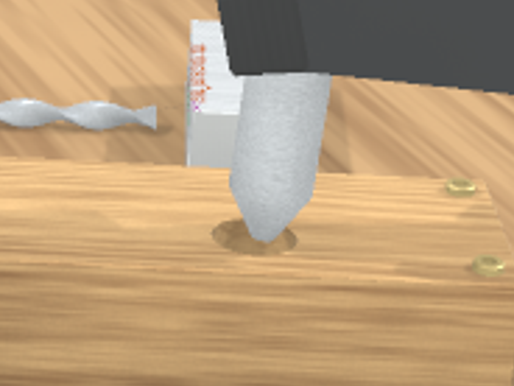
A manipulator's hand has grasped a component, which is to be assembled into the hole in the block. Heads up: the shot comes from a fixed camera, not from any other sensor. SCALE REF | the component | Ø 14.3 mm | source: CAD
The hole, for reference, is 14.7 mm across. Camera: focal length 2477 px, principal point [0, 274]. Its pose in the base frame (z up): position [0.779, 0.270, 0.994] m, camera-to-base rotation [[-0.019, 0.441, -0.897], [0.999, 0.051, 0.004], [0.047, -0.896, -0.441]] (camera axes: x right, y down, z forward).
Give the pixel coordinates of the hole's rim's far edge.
[256, 219]

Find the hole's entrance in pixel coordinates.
[254, 236]

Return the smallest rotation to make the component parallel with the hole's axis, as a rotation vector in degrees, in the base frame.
[4, 6, 0]

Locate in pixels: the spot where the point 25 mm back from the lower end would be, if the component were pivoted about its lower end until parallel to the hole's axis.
[277, 101]

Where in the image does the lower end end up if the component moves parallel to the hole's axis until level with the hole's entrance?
[262, 239]

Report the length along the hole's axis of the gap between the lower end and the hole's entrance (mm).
0.4 mm

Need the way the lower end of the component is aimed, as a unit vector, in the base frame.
[0.11, -0.06, -0.99]

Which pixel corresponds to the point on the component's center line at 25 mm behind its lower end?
[285, 96]

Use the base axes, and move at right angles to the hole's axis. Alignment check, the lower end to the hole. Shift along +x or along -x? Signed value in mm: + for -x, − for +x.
0.9

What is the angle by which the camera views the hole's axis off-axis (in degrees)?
65 deg

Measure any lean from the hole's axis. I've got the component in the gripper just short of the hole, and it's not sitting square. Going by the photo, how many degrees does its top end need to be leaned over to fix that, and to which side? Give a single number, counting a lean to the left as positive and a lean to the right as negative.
3°

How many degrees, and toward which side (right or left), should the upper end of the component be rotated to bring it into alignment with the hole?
3° to the left

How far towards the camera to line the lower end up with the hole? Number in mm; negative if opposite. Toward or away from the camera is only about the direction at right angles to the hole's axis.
-0.7

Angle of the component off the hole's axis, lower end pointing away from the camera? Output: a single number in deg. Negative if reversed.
-7

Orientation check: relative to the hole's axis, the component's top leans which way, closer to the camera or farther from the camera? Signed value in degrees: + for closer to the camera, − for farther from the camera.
-7

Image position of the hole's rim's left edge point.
[211, 232]

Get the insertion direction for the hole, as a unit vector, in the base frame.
[0.00, 0.00, -1.00]

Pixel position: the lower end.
[262, 237]

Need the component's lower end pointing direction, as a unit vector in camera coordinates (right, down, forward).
[-0.11, 0.93, 0.34]

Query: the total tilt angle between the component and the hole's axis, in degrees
7 deg
